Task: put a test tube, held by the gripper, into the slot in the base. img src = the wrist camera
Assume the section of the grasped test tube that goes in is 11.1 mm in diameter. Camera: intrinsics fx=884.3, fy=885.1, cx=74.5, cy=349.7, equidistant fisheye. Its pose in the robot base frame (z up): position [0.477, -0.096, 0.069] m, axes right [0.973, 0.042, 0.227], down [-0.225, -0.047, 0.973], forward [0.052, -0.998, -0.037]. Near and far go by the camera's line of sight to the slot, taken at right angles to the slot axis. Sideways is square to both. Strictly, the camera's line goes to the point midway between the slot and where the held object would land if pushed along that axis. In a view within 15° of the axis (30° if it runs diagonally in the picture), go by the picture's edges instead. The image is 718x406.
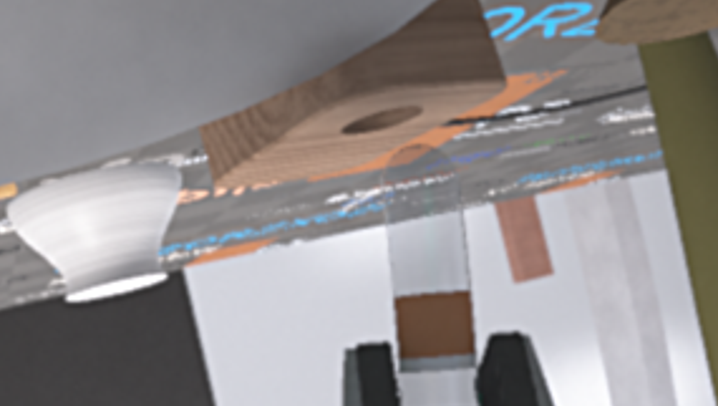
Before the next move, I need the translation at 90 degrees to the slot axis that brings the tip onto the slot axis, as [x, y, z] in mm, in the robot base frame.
[3.4, -15.2, 0.0]
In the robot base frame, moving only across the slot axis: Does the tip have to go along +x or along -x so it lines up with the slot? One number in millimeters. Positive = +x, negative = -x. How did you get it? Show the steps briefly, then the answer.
Move right ≈ -3.8 mm, along [0.89, 0.45, 0.00]
Move farther from the camera ≈ 15.1 mm, along [0.45, -0.89, 0.00]
x: -3.8 × 0.89 + 15.1 × 0.45 = 3.4 mm
Final answer: 3.4
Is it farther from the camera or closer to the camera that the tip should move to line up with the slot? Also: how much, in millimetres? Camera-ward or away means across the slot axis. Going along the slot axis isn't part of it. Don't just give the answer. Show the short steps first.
Tip at (415, 146), slot at (382, 120)
Gap along the axis ≈ 7.8 mm
Pushed straight in, it lands at (400, 93)
Its miss has a component of 21.6 px closer to the camera
Scale that way ≈ 1.43 px/mm
Offset = 21.6 / 1.43 = 15.1 mm
Final answer: Farther, 15.1 mm
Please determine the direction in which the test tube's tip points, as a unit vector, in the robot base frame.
[0.16, 0.02, -0.99]
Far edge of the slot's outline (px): (385, 128)
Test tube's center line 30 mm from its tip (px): (437, 363)
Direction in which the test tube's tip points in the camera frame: [-0.07, -1.00, 0.02]
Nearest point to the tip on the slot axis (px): (395, 168)
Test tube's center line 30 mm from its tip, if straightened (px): (469, 357)
